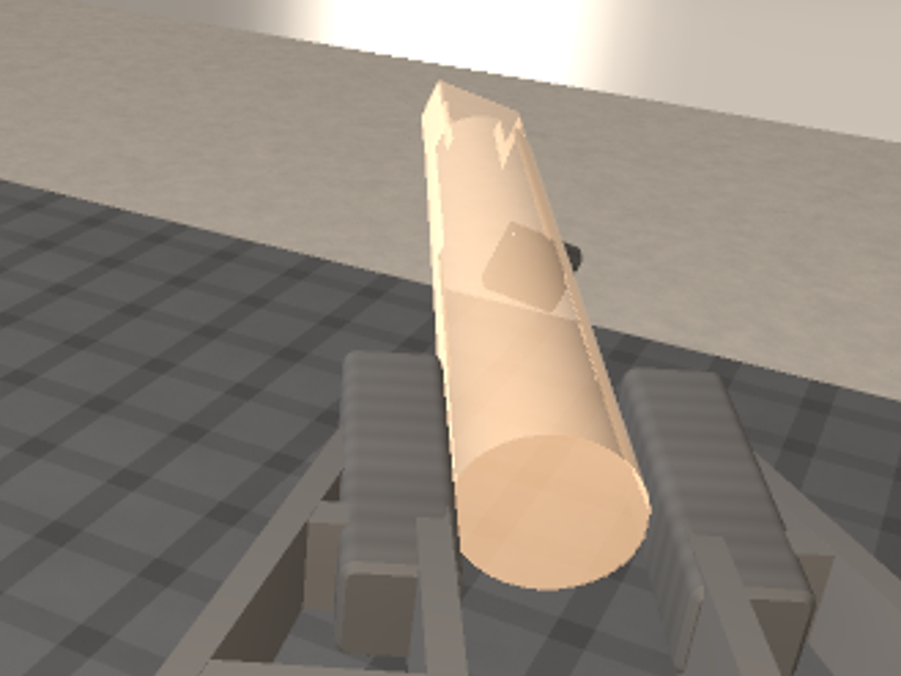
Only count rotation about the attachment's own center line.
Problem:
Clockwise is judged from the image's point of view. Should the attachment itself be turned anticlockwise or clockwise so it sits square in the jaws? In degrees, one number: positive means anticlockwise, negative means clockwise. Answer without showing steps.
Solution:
19
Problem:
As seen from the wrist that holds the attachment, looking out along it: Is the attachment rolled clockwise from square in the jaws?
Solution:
Yes
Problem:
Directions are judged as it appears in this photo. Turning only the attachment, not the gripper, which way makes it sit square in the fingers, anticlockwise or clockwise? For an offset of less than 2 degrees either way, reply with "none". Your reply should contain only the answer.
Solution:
Anticlockwise
